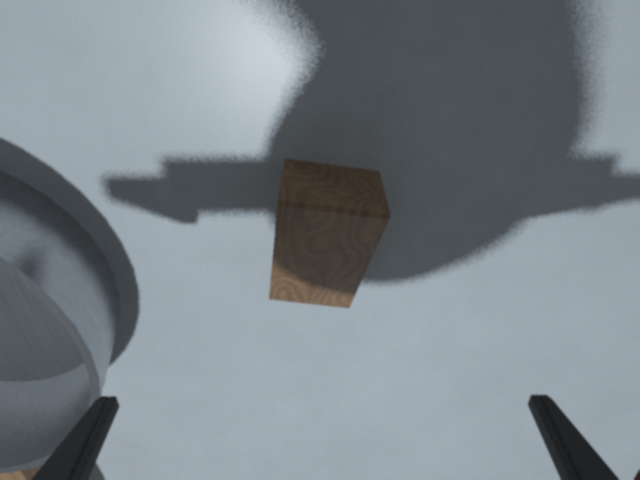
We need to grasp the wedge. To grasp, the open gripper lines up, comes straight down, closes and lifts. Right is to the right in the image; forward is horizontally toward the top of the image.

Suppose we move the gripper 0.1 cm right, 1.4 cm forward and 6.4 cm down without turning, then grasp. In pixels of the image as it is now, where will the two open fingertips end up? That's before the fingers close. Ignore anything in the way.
[176, 224] and [473, 222]

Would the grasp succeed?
Yes.

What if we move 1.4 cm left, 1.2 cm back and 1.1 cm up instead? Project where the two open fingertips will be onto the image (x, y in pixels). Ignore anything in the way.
[59, 465] and [477, 464]
